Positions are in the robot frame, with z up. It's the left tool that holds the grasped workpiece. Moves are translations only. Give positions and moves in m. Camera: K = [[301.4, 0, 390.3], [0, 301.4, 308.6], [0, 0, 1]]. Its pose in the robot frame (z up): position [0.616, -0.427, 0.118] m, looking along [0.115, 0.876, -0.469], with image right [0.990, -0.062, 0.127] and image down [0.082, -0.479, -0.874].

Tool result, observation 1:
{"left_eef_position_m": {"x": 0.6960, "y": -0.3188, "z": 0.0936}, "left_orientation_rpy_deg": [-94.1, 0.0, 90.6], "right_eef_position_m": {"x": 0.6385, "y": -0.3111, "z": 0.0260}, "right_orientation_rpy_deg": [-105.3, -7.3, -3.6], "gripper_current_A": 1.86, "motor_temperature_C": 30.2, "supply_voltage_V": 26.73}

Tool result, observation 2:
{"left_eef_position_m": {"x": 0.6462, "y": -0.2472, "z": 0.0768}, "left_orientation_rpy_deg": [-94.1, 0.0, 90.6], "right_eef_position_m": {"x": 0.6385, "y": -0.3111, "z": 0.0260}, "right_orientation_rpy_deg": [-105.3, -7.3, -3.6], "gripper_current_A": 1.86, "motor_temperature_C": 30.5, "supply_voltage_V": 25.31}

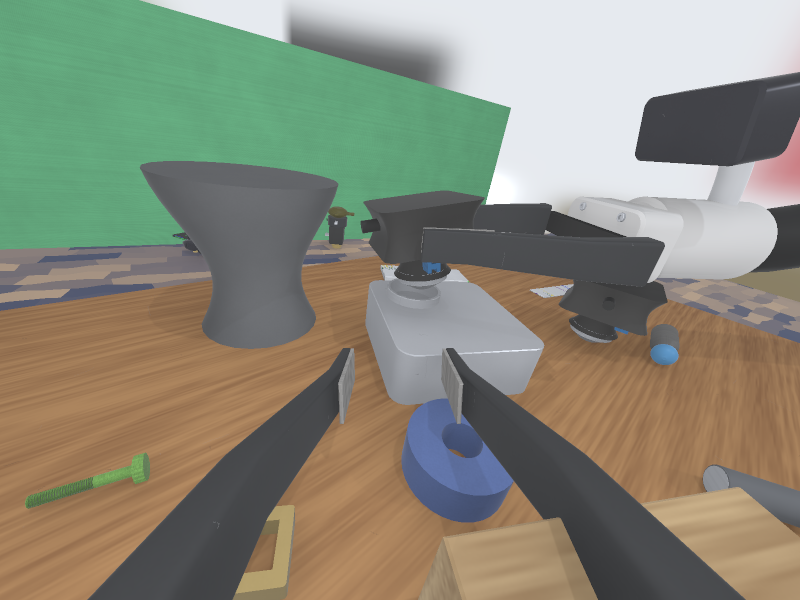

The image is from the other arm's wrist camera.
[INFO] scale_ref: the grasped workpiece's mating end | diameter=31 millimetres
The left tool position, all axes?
{"x": 0.6462, "y": -0.2472, "z": 0.0768}
